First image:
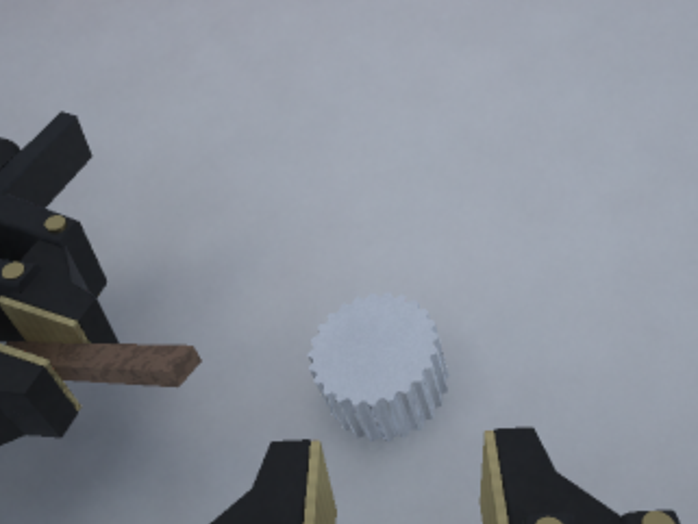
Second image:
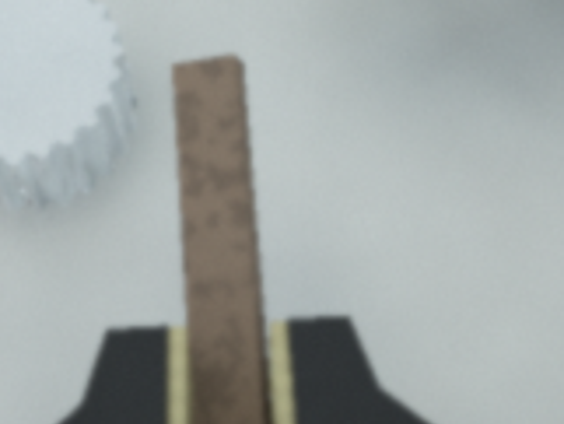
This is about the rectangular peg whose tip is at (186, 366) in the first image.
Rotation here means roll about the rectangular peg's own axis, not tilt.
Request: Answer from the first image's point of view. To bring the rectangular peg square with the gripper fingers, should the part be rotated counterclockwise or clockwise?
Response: Counterclockwise

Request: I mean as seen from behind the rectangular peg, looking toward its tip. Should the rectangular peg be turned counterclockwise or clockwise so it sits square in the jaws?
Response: Clockwise

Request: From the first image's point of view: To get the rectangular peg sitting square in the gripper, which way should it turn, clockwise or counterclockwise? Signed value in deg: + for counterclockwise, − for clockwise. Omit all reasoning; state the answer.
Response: 15

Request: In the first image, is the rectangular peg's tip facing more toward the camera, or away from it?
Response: Toward
